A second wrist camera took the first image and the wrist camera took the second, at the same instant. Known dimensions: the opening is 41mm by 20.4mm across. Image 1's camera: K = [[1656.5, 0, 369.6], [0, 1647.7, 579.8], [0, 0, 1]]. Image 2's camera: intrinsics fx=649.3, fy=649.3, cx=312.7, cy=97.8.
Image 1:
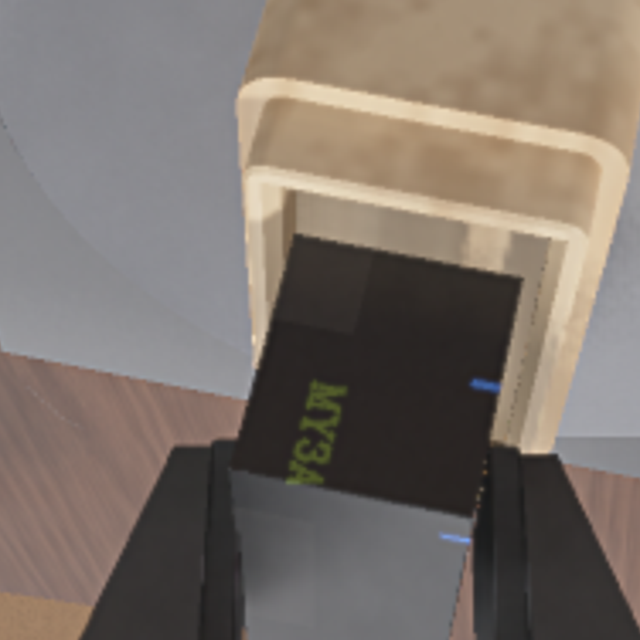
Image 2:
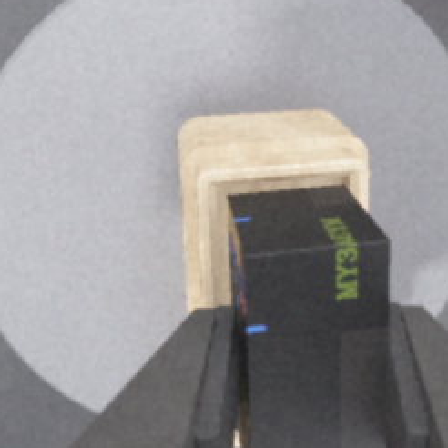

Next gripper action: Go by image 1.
It's lined up and straight, so slide it straight in.
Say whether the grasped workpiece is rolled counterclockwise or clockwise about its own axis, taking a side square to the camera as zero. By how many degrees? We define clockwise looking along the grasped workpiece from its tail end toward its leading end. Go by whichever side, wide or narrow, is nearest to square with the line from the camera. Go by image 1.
Counterclockwise, 4 deg
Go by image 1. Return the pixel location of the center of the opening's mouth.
[399, 364]
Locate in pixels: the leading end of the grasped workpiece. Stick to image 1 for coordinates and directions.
[397, 383]
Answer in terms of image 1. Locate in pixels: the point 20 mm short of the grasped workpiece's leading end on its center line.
[347, 593]
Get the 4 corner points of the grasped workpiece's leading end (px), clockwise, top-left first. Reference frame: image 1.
[294, 232], [524, 276], [478, 501], [299, 465]
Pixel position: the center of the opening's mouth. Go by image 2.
[288, 309]
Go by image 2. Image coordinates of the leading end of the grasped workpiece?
[289, 307]
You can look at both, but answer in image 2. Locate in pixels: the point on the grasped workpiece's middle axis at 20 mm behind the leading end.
[319, 390]
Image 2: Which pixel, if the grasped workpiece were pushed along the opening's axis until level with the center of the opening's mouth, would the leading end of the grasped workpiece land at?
[287, 303]
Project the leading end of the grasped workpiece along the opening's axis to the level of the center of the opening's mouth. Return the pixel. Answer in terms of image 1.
[400, 371]
